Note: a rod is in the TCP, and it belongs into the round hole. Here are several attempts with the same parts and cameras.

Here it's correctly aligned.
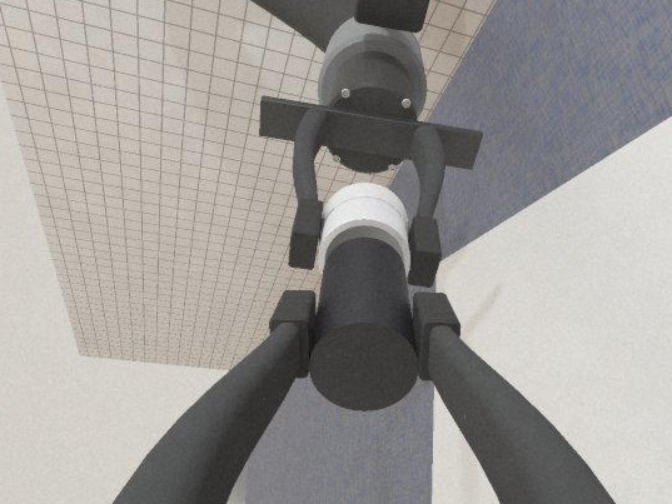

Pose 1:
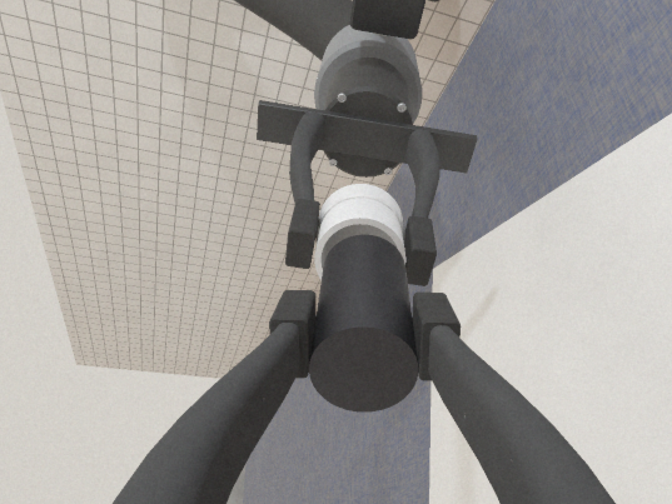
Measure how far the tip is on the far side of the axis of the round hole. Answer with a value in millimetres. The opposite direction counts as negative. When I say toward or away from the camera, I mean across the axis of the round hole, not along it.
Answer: -2
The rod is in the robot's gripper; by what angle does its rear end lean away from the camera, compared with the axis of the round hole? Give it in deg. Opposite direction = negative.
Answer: 3
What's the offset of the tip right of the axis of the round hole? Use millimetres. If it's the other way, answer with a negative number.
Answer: 2
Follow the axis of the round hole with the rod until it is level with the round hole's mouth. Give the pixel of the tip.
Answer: [364, 256]

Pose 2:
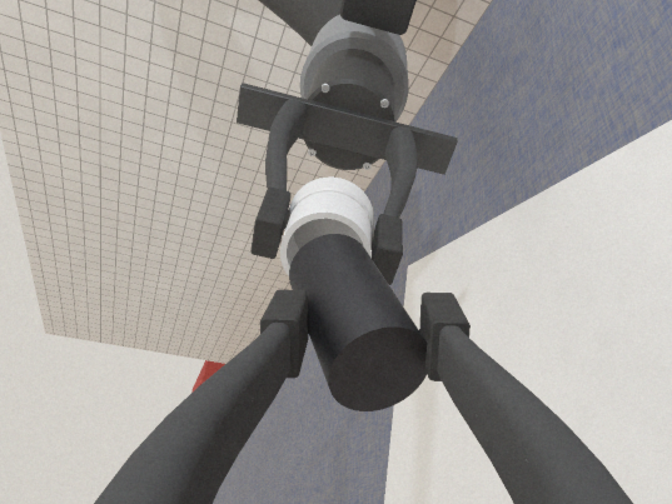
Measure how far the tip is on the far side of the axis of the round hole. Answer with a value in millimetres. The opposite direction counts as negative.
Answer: -1
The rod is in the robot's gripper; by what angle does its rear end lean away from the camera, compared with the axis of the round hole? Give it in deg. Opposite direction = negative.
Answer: 1
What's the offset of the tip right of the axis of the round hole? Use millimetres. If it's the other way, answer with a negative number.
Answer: 2
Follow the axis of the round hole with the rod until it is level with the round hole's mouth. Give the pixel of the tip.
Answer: [332, 253]

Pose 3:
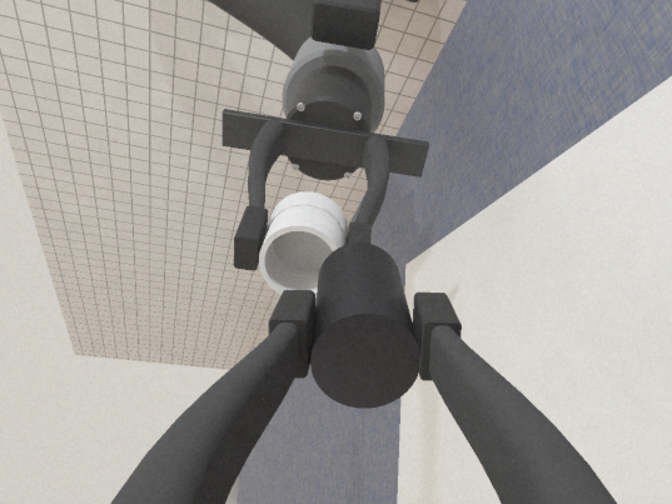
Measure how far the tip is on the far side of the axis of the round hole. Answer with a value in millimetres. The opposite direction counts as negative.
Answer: -12
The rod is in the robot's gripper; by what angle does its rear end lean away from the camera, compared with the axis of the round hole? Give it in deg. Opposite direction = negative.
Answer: -5
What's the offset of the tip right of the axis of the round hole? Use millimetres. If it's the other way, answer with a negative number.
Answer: 24
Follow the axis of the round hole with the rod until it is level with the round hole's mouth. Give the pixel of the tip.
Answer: [359, 246]
